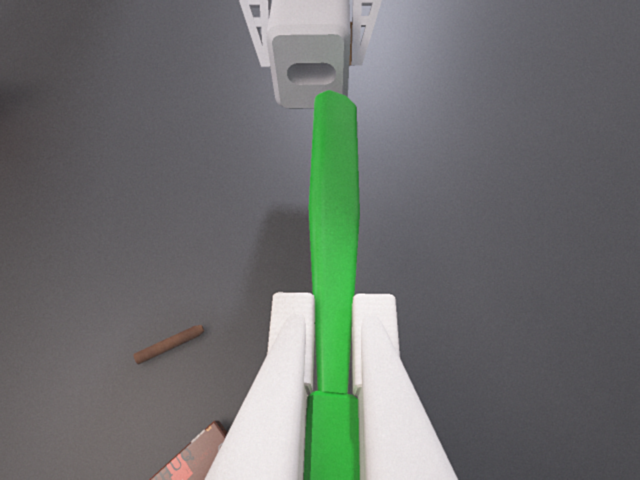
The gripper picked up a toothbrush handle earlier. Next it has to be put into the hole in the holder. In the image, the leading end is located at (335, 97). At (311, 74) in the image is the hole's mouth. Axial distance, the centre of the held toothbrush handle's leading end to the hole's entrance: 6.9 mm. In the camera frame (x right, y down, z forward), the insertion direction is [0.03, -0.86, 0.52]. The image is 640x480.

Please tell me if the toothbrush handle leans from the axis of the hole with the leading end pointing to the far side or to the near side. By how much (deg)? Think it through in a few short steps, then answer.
Leading end at (335, 97)
50 mm back along its center line: (334, 211)
If it were straight, that would be at (334, 211)
The difference has a component of 0.0 px to the far side
At about 1.92 px/mm, that's 0.0 / 1.92 = 0.0 mm
Its rear end leans asin(0.0 / 50) = 0° that way
Final answer: 0°

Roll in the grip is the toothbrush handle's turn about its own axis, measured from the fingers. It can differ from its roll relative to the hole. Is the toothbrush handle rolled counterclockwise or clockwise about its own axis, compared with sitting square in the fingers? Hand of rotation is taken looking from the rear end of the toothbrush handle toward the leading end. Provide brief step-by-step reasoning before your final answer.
Across its leading end, its midline runs from (323, 93) to (347, 101)
Square in the fingers, that would run from (322, 97) to (349, 97)
So it's rolled about 24° clockwise
Final answer: Clockwise

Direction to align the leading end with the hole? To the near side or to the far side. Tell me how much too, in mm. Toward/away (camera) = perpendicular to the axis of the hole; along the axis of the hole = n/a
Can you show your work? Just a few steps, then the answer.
Leading end at (335, 97), hole at (311, 74)
Gap along the axis ≈ 6.9 mm
Pushed straight in, it lands at (336, 84)
Its miss has a component of 10.0 px to the far side
Scale that way ≈ 2.33 px/mm
Offset = 10.0 / 2.33 = 4.3 mm
Final answer: 4.3 mm to the near side

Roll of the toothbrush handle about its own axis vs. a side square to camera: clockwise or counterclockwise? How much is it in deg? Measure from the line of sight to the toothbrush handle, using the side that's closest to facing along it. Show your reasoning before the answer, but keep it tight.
Across its leading end, its midline runs from (323, 93) to (347, 101)
Square to the camera, that would run from (322, 97) to (349, 97)
So it's rolled about 24° clockwise
Final answer: 24° clockwise

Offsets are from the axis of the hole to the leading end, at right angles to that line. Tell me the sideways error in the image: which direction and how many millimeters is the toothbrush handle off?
Right, 9.2 mm

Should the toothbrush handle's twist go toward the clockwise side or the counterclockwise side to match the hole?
counterclockwise

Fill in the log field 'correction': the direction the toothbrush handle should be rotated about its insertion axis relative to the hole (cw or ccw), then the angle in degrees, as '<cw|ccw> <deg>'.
ccw 24
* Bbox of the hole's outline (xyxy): [286, 62, 335, 84]
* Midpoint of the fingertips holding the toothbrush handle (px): (333, 303)
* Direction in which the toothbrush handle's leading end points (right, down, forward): [0.03, -0.86, 0.52]
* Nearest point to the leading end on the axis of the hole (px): (310, 86)
